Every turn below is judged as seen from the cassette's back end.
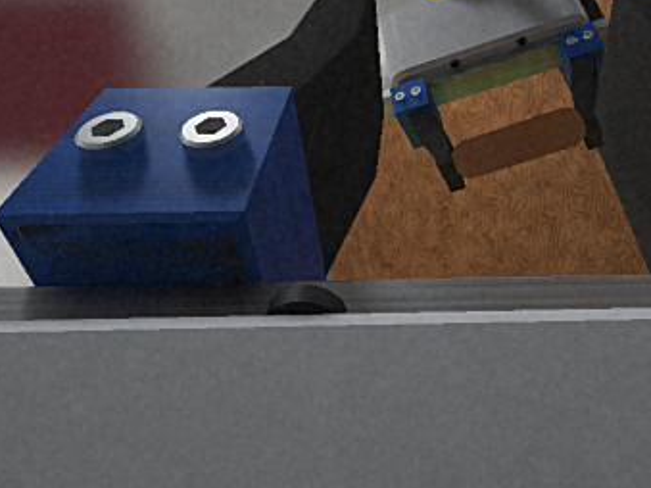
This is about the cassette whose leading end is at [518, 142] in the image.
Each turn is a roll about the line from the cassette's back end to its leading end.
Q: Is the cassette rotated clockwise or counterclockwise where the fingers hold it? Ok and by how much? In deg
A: 0°
